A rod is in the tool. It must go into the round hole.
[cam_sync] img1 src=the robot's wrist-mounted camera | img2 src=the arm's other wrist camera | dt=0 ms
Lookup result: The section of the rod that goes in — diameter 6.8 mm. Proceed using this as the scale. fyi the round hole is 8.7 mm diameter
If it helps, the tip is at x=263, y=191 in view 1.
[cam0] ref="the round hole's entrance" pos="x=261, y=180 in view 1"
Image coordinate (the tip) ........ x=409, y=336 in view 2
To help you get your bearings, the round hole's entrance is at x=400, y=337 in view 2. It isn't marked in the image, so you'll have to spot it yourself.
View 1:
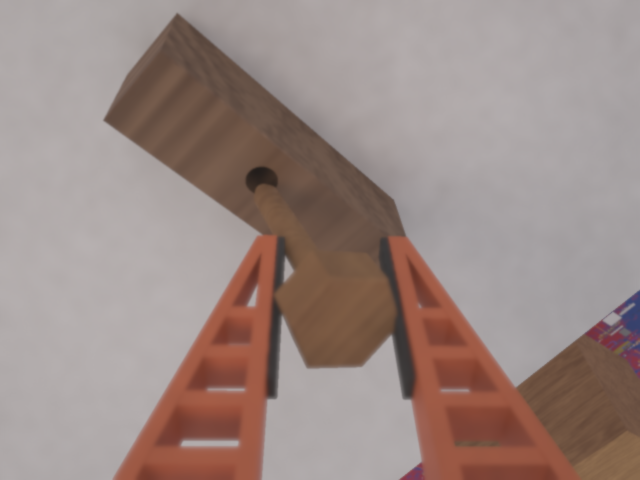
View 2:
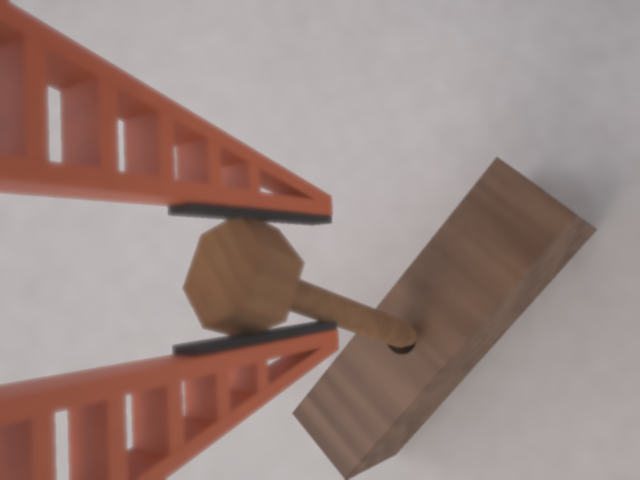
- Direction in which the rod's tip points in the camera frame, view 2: [0.63, 0.31, 0.71]
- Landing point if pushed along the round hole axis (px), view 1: x=263, y=190
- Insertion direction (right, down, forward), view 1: [-0.08, -0.58, 0.81]
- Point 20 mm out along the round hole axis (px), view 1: x=261, y=223
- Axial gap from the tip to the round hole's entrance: 0.001 m
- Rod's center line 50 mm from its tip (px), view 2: x=274, y=287
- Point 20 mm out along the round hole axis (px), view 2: x=364, y=342
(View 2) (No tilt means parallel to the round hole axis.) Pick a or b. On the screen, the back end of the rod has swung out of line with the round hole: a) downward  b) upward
b
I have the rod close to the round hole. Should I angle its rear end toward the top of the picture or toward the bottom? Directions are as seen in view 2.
Bottom
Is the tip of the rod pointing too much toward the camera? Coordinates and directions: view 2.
Yes
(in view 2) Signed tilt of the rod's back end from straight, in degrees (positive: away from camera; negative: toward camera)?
+6°
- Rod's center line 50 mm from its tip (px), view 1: x=322, y=286
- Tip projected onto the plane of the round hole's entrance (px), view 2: x=410, y=336
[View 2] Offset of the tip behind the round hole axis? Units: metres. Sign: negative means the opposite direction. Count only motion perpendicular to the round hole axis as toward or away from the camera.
-0.003
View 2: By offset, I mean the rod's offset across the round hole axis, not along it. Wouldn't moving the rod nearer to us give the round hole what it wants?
No
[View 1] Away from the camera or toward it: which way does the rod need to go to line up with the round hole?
toward
